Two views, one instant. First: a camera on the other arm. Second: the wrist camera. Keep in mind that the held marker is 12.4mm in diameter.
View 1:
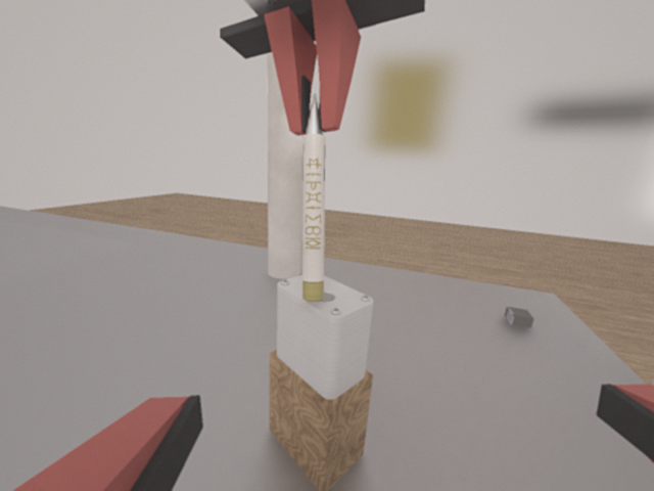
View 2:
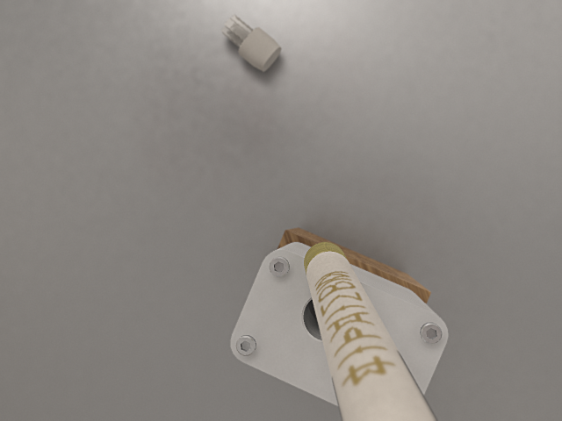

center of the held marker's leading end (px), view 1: [312, 299]
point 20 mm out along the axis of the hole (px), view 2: [325, 332]
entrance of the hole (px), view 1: [323, 296]
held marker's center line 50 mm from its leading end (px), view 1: [313, 213]
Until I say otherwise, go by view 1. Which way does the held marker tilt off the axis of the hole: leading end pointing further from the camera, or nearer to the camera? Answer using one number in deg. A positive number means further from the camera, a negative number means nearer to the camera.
-14
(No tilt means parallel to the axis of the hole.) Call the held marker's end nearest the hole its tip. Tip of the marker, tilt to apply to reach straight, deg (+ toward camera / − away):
-14°
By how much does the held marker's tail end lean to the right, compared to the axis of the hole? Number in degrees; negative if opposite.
-3
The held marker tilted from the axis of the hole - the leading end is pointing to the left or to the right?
right
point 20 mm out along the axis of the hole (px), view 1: [325, 267]
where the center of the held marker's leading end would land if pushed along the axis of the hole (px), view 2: [324, 260]
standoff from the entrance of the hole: 5.7 mm
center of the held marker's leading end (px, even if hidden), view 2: [324, 261]
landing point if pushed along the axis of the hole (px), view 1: [312, 308]
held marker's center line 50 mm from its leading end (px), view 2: [351, 330]
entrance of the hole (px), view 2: [327, 317]
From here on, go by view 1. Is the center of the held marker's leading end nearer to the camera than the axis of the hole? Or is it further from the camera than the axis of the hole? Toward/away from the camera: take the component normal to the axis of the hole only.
nearer
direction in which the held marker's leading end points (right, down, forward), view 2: [-0.03, -0.18, 0.98]
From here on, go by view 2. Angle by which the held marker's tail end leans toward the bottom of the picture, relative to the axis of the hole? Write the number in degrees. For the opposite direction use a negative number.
11
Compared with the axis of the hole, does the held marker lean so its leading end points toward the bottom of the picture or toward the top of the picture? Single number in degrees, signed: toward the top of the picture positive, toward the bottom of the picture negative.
11
